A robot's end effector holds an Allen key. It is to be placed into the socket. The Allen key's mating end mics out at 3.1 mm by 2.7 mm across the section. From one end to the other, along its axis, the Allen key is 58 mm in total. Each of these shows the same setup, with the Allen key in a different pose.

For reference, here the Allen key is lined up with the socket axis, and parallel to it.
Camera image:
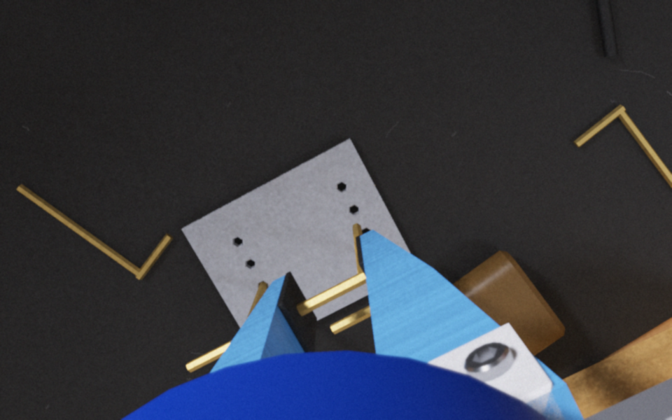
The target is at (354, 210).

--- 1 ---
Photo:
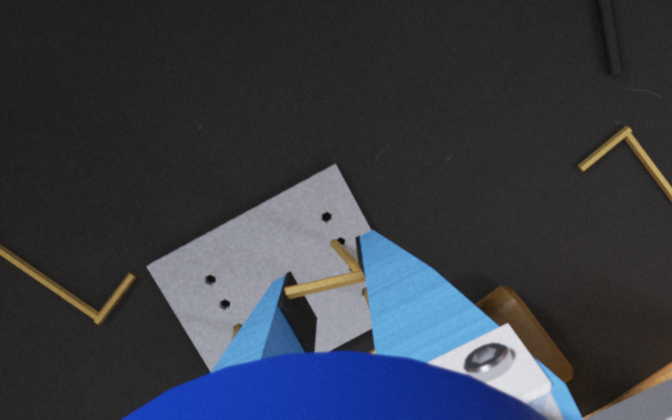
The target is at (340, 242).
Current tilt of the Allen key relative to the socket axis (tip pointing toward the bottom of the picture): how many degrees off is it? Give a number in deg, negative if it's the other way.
3.5
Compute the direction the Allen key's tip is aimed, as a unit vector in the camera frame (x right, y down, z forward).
[-0.13, -0.09, 0.99]

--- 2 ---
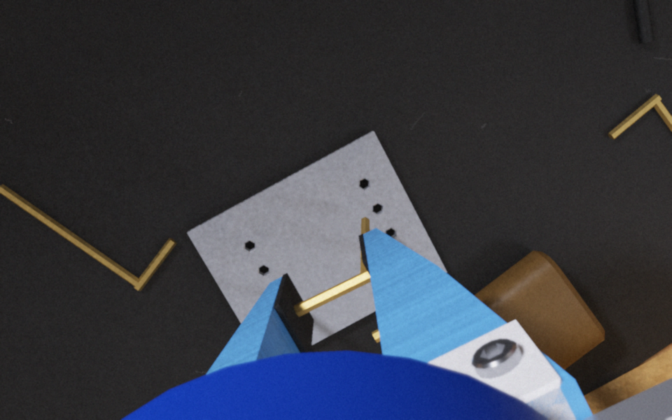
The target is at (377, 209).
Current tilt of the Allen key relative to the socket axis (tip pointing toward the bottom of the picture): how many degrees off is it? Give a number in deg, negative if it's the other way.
-4.1
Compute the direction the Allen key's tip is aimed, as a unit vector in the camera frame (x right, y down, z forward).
[0.04, -0.23, 0.97]

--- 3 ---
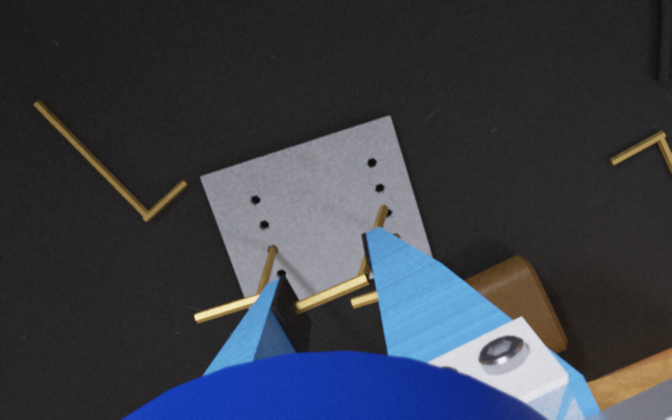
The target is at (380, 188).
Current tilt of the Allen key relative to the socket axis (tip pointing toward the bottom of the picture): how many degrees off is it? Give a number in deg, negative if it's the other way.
-6.7
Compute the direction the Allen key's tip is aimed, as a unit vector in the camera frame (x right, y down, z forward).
[0.17, -0.32, 0.93]

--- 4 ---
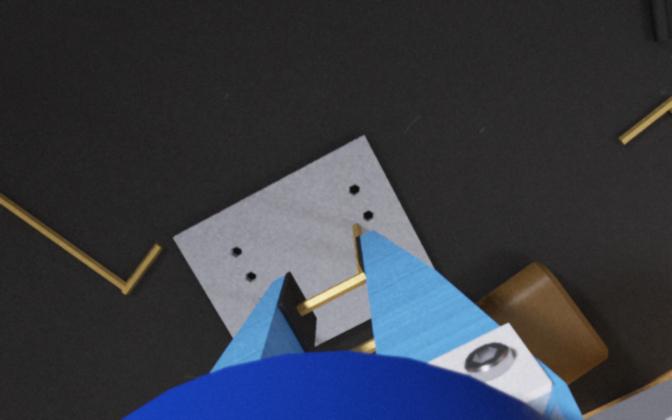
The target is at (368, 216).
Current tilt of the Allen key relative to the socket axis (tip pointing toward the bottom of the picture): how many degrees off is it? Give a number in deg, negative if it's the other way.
0.0
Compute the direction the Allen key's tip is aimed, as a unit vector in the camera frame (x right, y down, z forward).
[0.00, -0.19, 0.98]

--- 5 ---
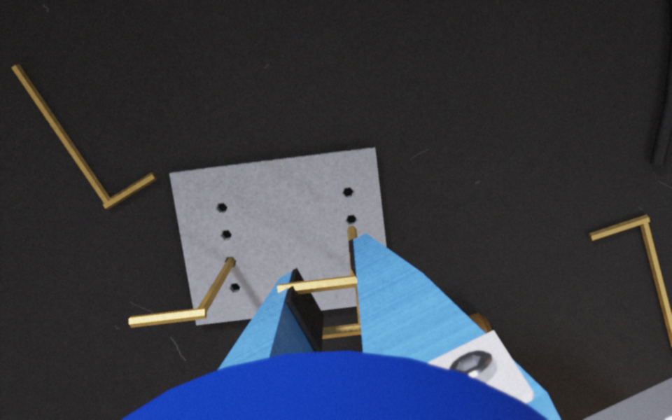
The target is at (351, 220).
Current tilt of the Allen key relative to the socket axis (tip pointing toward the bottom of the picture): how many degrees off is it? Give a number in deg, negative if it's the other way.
-0.1
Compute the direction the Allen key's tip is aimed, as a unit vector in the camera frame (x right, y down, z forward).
[0.00, -0.20, 0.98]

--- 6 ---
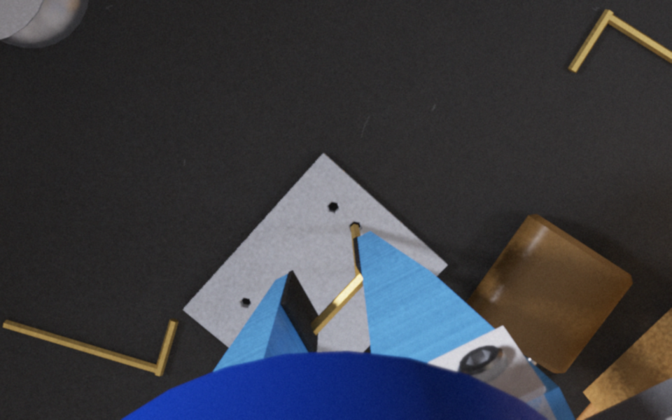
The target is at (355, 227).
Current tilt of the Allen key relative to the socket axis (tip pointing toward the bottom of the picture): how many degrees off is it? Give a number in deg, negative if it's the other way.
0.0
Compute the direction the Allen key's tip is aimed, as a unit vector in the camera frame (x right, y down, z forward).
[0.00, -0.19, 0.98]

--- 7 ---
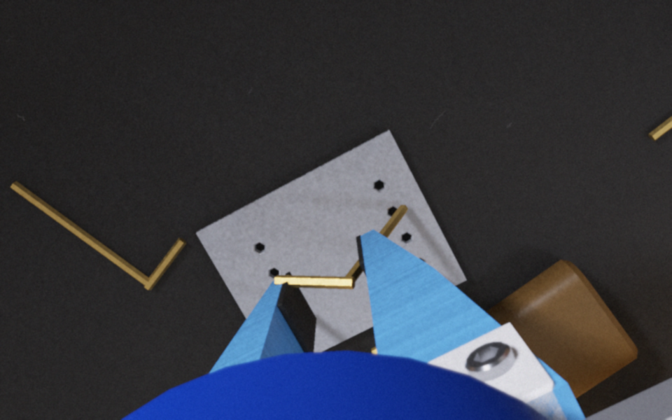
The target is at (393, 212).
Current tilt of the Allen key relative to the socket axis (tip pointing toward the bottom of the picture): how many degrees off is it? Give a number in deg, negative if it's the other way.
-9.1
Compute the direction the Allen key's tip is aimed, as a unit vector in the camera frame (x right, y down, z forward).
[0.34, -0.33, 0.88]
